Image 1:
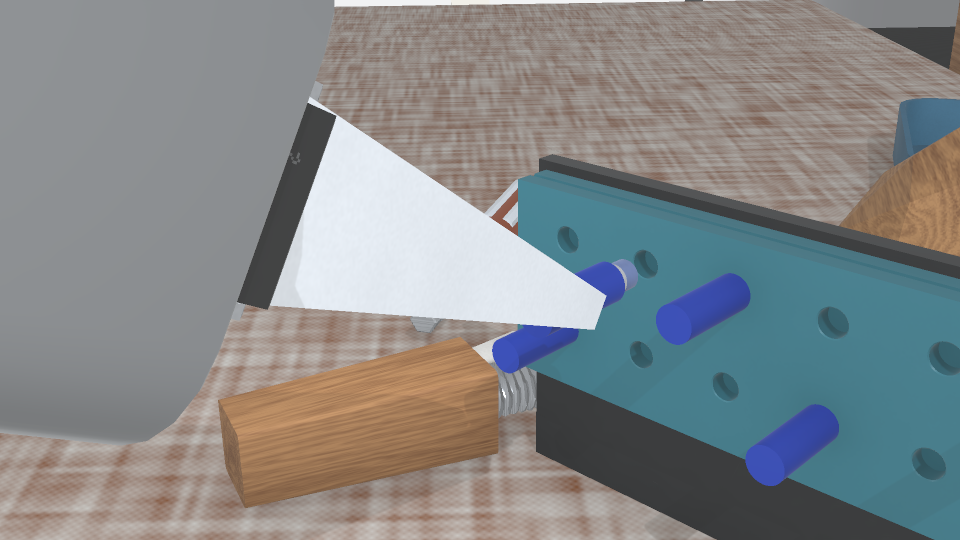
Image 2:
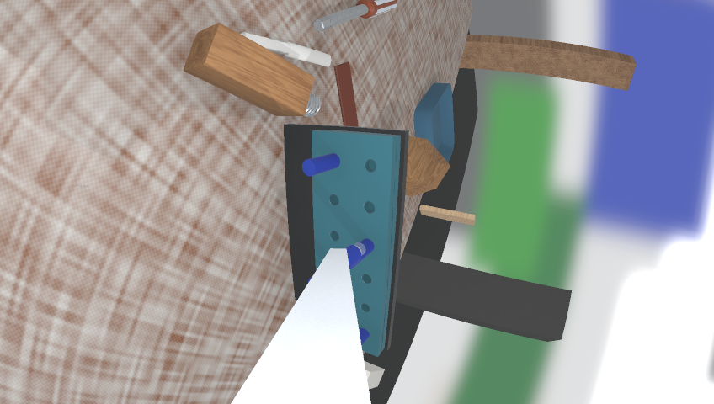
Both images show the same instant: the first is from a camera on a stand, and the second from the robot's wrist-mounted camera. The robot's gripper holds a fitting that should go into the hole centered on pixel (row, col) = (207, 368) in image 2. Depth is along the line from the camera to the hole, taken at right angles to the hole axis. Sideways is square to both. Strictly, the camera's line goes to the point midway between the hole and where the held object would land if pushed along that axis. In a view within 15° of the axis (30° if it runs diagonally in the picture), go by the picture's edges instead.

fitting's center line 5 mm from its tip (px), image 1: x=610, y=281
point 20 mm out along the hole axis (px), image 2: x=348, y=219
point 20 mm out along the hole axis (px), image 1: x=588, y=291
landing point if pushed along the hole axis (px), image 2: x=381, y=231
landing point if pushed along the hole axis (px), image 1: x=692, y=243
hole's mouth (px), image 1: x=645, y=264
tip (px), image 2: x=360, y=248

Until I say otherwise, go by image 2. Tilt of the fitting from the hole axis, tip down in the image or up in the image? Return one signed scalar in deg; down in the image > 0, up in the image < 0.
0
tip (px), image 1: x=626, y=273
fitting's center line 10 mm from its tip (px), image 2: x=348, y=257

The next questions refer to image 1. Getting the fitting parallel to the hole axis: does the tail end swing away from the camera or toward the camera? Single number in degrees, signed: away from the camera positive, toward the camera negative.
0

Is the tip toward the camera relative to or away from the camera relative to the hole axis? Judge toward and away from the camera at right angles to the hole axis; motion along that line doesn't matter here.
toward

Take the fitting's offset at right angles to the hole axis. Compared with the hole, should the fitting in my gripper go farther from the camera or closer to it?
It should go farther from the camera.
